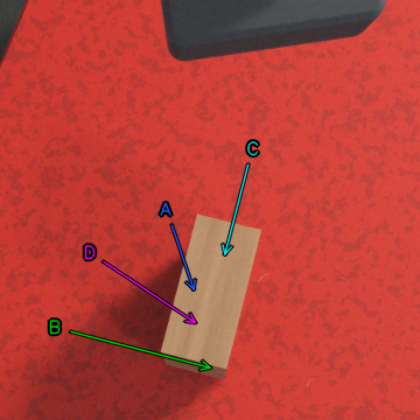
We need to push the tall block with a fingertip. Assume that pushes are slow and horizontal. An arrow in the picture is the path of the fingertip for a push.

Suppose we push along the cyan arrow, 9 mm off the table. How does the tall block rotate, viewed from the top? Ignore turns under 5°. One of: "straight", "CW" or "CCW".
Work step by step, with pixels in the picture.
The push goes from (248, 164) to (224, 254).
In the picture, it goes mostly down.
The center of mass is at (211, 301). Projected to the push's height, it's at (211, 307).
The push's line passes through the center of mass.
Pushing down, through the center of mass, slides it with almost no turn.
Answer: straight
